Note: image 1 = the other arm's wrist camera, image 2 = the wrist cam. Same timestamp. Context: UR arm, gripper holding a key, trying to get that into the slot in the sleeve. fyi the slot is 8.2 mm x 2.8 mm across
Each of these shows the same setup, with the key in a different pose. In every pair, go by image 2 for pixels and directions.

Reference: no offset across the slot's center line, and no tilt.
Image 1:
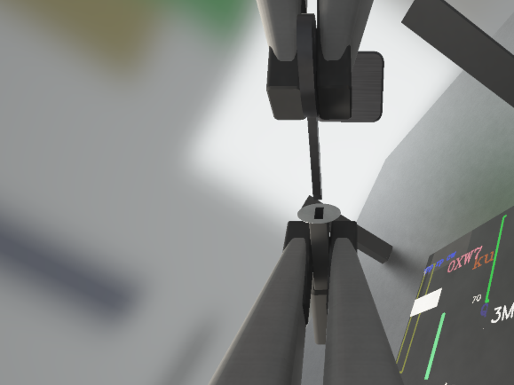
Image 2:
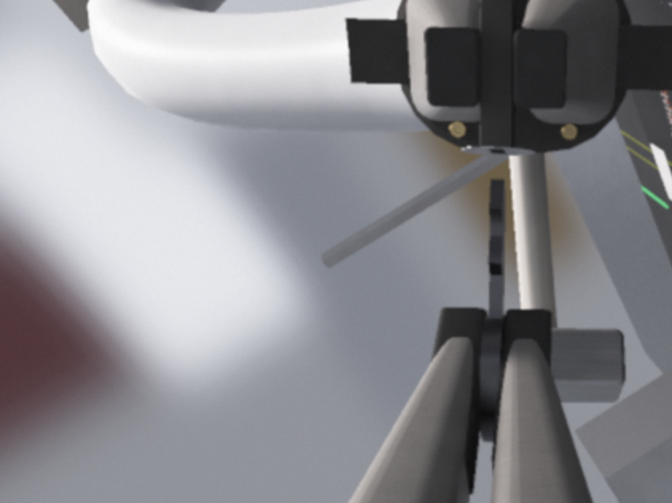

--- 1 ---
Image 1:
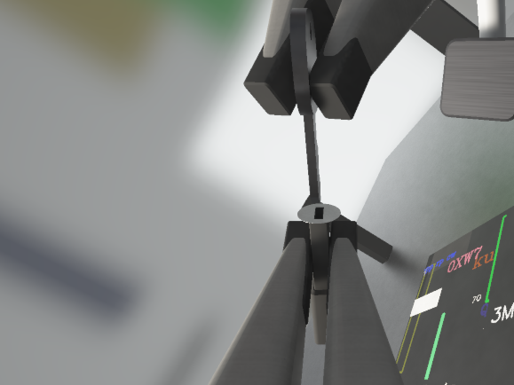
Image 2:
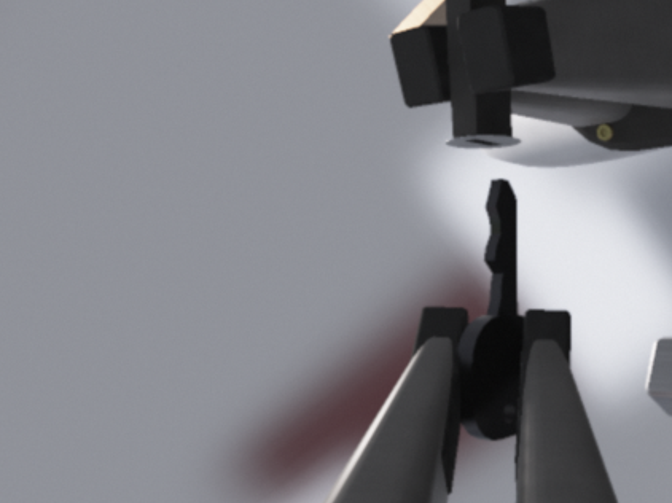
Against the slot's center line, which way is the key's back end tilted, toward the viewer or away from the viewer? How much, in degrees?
2° toward
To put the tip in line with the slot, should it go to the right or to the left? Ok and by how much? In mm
2.7 mm left
